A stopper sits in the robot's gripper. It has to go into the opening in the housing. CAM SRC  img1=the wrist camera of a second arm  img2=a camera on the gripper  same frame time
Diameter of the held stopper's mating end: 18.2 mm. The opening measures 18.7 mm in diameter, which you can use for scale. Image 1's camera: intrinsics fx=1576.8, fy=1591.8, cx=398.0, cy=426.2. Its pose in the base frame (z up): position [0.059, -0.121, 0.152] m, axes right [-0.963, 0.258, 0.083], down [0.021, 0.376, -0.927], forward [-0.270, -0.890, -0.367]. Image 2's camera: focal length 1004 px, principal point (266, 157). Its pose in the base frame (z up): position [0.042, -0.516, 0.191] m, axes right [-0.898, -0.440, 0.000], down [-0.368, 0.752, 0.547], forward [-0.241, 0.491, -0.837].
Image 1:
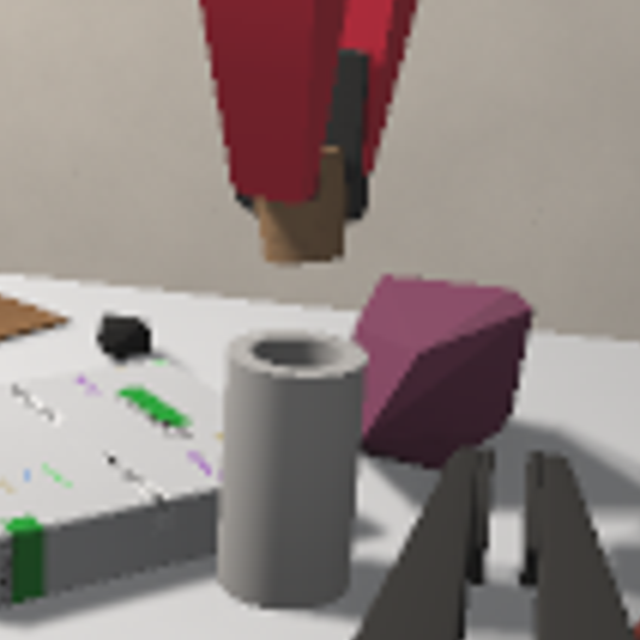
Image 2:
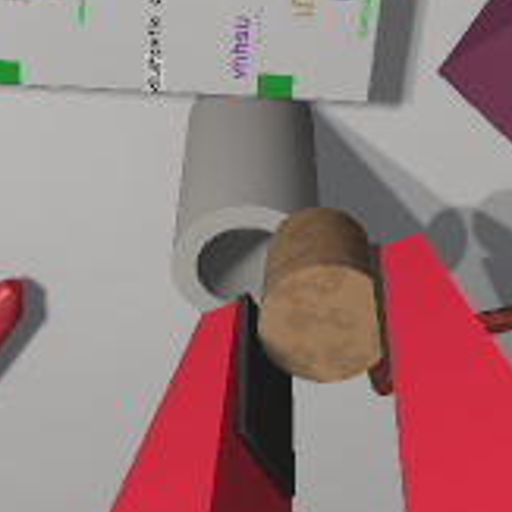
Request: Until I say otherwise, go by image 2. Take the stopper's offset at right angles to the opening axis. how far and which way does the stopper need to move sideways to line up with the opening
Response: 12.3 mm left

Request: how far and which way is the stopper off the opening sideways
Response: 12.3 mm right

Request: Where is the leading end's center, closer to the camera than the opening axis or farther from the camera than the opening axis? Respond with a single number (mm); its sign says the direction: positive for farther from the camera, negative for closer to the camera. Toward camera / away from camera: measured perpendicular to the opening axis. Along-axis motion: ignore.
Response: -14.0

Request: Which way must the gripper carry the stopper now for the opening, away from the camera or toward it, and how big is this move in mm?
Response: Away from the camera, 14.0 mm.

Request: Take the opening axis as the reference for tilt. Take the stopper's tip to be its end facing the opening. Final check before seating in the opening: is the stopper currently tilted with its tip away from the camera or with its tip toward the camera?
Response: It is tilted with its tip 12° away from the camera.

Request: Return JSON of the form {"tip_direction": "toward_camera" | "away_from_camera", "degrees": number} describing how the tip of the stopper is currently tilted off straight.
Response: {"tip_direction": "away_from_camera", "degrees": 12}
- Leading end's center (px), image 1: (304, 258)
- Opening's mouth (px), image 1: (297, 352)
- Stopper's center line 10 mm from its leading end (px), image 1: (301, 209)
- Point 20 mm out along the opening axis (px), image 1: (303, 253)
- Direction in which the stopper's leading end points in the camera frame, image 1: [0.05, 0.97, 0.23]
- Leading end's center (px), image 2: (318, 254)
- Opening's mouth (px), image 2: (247, 268)
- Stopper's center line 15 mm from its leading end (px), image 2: (323, 300)
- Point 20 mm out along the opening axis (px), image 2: (245, 345)
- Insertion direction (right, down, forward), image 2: [0.00, -0.55, 0.84]
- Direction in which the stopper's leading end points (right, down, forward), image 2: [0.00, -0.37, 0.93]
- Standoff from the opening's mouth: 13.8 mm
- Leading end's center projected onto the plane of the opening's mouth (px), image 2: (315, 204)
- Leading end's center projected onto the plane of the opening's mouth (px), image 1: (300, 322)
